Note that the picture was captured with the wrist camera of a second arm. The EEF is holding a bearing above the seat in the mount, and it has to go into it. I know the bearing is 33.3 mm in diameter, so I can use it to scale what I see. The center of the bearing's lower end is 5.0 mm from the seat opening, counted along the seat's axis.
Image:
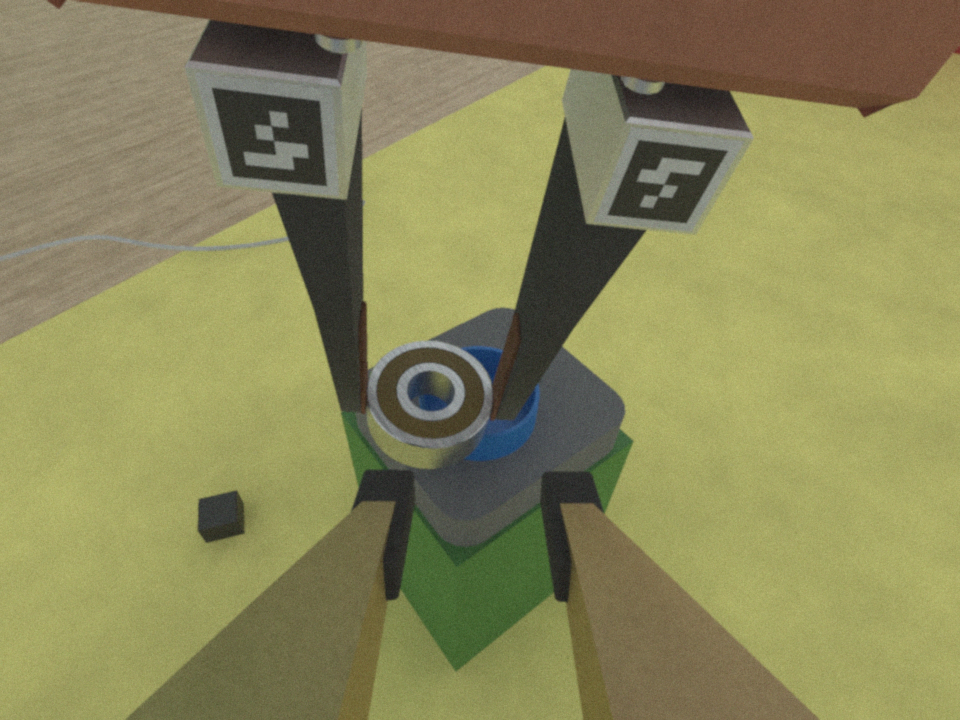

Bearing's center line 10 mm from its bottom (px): [430, 394]
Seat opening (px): [479, 388]
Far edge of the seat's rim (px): [478, 348]
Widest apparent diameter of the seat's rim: 112 px
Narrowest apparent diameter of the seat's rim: 85 px
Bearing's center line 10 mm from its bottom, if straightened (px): [426, 390]
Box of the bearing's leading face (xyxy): [367, 365, 486, 468]

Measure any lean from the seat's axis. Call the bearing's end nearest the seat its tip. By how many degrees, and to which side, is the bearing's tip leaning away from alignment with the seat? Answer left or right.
6.4 degrees, left
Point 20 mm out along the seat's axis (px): [481, 341]
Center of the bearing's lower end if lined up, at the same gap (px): [480, 378]
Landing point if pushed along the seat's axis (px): [428, 424]
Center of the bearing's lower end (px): [427, 413]

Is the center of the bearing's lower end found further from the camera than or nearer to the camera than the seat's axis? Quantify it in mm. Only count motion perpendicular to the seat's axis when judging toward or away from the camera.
Nearer, 13.3 mm

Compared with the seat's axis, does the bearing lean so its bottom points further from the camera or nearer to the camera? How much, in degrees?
Further, 7.6°
